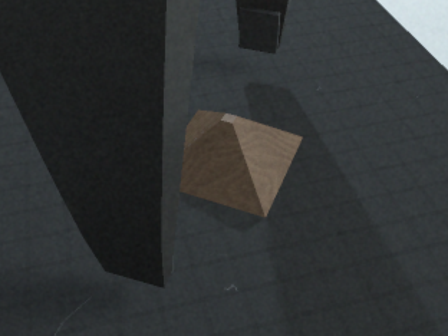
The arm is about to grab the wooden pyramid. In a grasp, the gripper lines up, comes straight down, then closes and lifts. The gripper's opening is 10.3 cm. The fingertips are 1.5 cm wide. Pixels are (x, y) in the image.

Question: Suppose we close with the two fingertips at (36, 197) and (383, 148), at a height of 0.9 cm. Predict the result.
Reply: It slips out of the fingers as they lift.
